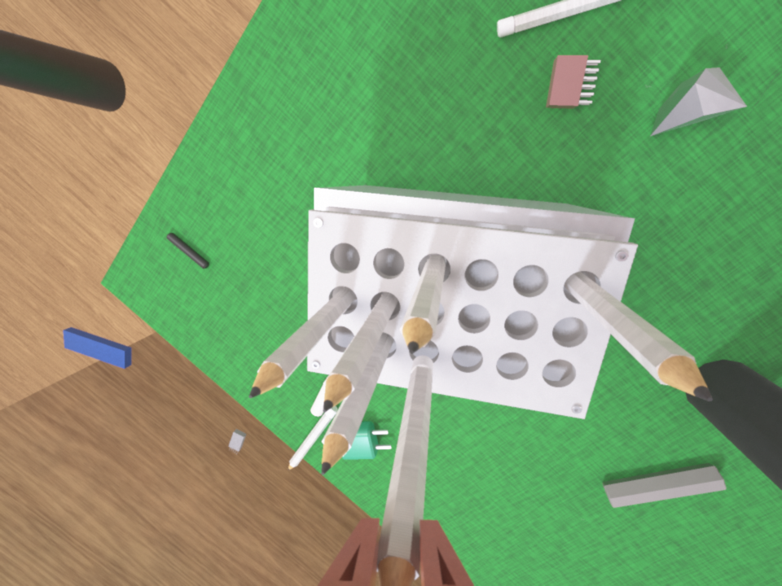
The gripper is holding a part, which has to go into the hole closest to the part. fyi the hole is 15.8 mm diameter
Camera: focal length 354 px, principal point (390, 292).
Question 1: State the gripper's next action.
It's lined up and straight, so guide it straight in.
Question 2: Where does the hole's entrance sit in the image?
(423, 352)
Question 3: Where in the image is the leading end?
(423, 364)
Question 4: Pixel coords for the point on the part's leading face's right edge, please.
(431, 365)
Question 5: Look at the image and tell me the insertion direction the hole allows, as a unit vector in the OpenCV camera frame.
[0.18, -0.30, 0.94]
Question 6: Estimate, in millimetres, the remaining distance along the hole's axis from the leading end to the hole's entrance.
12.5 mm
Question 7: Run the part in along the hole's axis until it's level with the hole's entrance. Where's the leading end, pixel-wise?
(425, 352)
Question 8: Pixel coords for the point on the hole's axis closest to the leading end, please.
(421, 363)
